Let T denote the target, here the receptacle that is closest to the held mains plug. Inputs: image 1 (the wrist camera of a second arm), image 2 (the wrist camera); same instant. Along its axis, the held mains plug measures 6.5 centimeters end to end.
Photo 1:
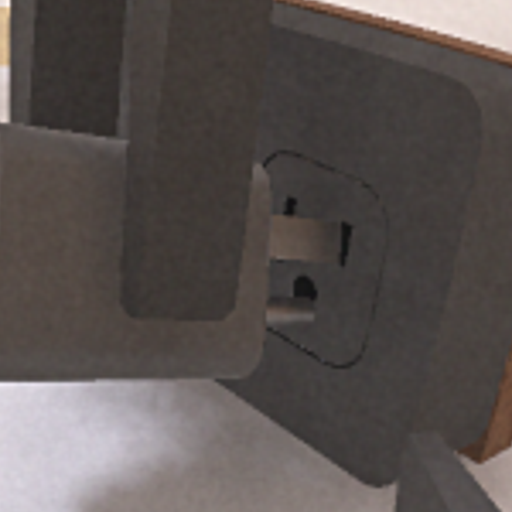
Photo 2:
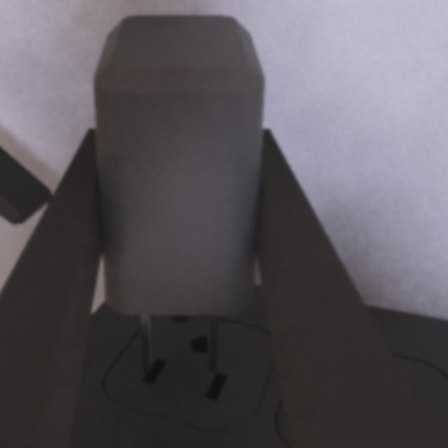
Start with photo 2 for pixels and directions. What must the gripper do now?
Swing the held mains plug's tail end 12 degrees further from the camera, pivoting on its tip. Roll it 21 degrees clockwise, as seen from its tail end. Shift the held mains plug 0.30 cm to the right and 0.20 cm nearer to the camera. Then slide it straight in.
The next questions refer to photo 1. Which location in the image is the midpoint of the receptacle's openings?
(310, 259)
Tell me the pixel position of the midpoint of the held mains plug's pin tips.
(308, 275)
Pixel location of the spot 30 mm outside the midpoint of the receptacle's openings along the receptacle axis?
(168, 291)
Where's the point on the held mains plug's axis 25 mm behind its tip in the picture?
(186, 266)
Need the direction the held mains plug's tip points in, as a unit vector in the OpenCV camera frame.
[0.81, 0.03, 0.58]
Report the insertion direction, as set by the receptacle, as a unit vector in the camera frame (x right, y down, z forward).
[0.79, -0.19, 0.58]
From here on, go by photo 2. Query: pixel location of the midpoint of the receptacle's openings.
(194, 362)
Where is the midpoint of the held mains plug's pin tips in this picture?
(179, 338)
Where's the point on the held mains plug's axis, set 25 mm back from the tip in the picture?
(179, 236)
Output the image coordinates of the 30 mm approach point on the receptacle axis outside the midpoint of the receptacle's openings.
(192, 219)
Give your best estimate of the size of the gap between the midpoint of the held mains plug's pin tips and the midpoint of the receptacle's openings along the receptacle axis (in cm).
0.37
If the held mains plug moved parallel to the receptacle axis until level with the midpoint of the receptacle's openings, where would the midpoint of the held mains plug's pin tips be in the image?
(179, 355)
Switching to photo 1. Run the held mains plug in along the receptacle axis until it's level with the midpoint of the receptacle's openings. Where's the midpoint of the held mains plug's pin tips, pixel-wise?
(324, 271)
